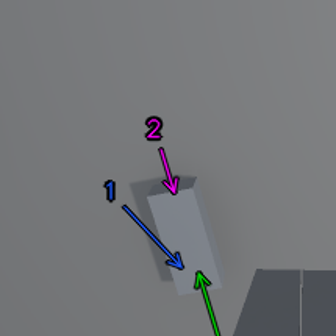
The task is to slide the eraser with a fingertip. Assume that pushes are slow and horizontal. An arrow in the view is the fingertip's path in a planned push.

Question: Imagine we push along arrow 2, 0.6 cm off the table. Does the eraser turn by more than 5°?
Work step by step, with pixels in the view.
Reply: The push goes from [161, 149] to [174, 192].
In the view, it goes mostly down.
The center of mass is at [187, 236].
The push's line passes through the center of mass.
Pushing down, through the center of mass, slides it with almost no turn.
Answer: No
